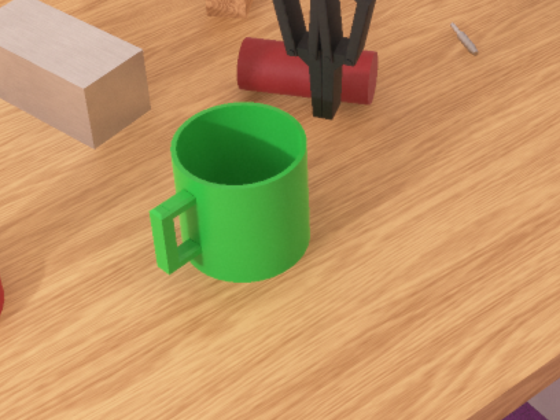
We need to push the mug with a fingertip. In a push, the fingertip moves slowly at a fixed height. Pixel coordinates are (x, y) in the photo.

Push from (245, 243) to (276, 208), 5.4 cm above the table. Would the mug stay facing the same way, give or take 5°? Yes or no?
No
